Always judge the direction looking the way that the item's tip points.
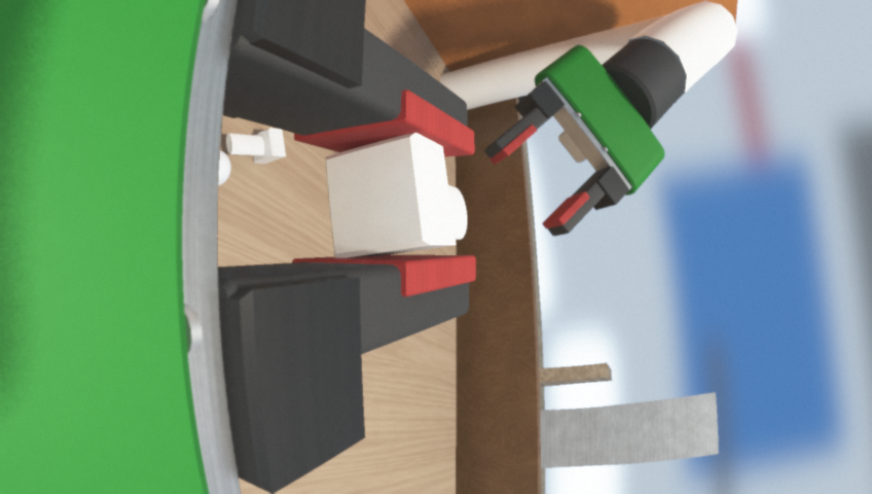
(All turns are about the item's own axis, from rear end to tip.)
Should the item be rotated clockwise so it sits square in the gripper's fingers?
Yes
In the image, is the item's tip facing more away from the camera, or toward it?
Away
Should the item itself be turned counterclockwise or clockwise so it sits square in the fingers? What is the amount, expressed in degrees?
8 deg clockwise
